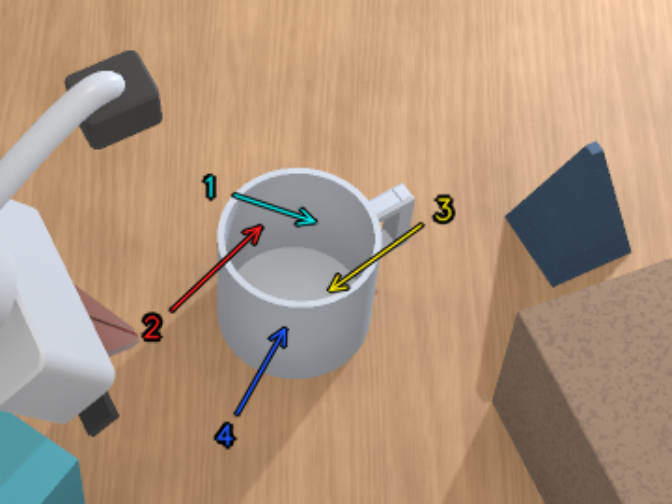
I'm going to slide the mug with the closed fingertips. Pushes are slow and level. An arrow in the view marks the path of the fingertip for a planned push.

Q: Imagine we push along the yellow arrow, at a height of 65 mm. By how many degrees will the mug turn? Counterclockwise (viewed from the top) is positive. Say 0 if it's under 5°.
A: -39
